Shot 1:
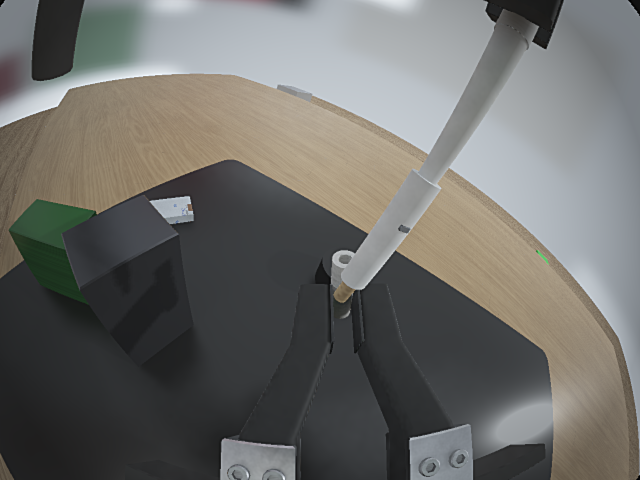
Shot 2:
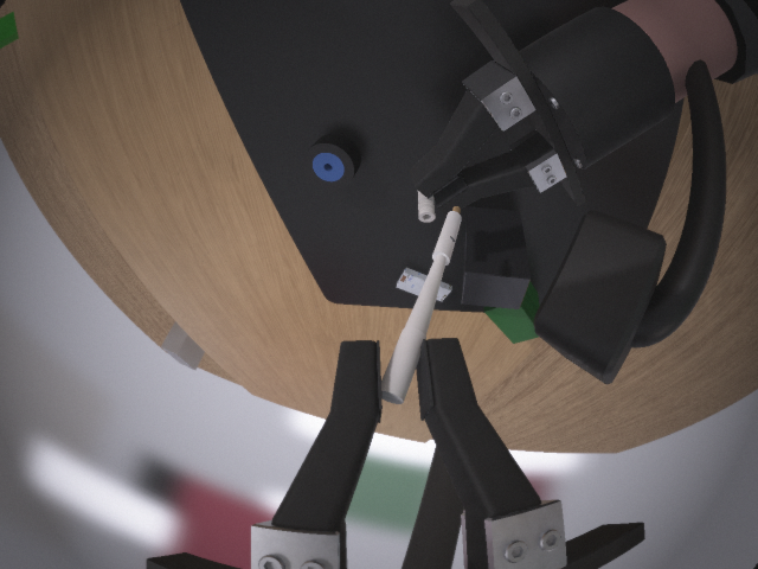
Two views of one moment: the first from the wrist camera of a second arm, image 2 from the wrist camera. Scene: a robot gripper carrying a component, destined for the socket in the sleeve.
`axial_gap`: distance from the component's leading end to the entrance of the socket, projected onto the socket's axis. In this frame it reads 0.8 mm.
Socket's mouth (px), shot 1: [345, 259]
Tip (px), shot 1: [339, 296]
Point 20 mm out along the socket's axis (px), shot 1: [351, 197]
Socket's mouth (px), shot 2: [426, 217]
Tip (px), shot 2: [456, 209]
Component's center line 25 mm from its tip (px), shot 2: [446, 243]
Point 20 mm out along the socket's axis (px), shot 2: [428, 255]
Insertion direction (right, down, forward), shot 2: [0.06, -0.92, 0.40]
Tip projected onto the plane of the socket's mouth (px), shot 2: [456, 208]
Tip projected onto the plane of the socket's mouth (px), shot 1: [339, 298]

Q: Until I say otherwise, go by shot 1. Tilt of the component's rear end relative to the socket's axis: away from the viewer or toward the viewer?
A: Away

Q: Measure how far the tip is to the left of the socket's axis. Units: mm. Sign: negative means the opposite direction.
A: 0.4

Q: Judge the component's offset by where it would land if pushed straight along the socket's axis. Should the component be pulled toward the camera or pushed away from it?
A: pushed

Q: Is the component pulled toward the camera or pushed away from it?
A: pulled

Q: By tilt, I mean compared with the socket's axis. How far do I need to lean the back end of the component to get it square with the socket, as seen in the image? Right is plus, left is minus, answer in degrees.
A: -24°

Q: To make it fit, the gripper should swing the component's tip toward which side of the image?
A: Right
